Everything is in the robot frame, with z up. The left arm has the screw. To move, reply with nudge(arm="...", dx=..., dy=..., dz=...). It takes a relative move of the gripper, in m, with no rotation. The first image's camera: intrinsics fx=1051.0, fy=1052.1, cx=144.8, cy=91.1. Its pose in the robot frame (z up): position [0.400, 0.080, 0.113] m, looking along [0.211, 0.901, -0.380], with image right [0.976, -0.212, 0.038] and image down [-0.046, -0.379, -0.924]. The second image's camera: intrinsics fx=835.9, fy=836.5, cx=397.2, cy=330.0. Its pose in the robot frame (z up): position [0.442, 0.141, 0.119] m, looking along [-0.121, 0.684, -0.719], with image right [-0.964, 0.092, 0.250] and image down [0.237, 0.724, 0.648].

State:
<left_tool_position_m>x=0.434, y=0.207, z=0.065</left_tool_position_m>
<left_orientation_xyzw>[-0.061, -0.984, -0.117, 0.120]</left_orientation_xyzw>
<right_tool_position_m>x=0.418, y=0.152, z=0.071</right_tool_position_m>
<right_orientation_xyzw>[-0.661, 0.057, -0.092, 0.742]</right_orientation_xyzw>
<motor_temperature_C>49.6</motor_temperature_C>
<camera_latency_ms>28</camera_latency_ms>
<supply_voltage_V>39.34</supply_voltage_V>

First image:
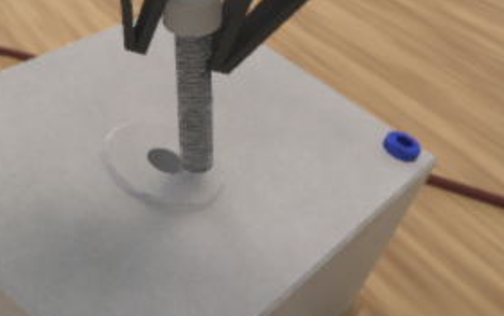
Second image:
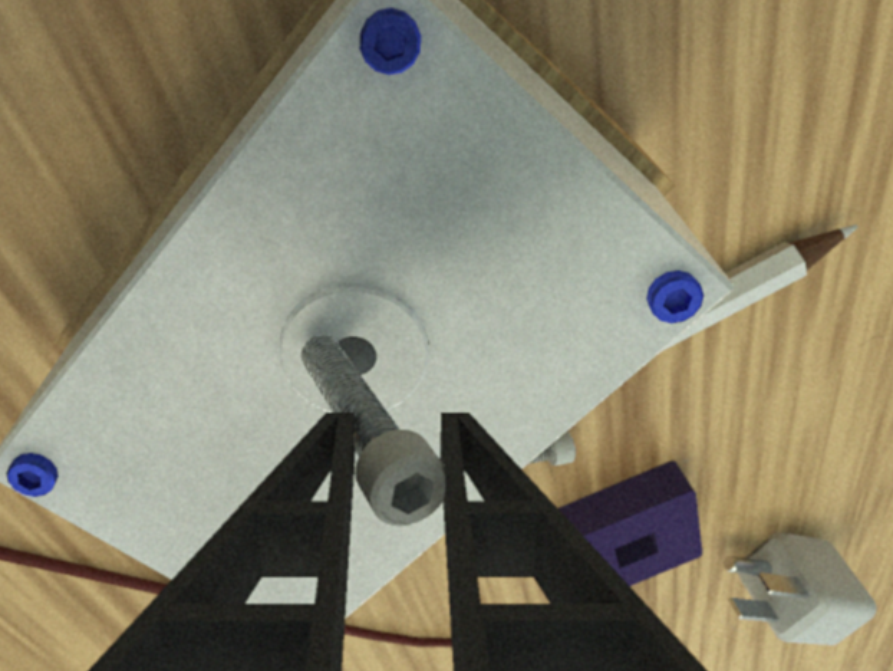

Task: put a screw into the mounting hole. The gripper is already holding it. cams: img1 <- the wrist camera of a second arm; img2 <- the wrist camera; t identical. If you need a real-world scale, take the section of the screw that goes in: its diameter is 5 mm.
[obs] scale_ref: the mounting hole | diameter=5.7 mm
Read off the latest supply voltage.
39.34 V

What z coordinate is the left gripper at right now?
0.065
